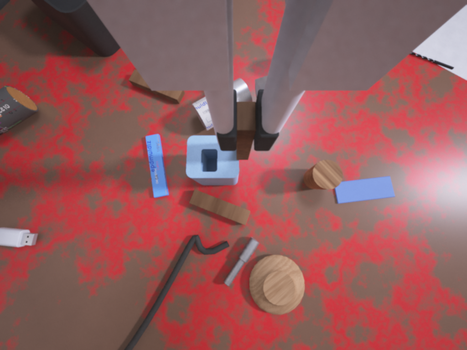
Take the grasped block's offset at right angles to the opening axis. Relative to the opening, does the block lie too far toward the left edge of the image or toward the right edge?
It lies too far toward the right edge.
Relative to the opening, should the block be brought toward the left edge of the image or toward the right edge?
It should be brought toward the left edge.
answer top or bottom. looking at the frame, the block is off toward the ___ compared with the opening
top
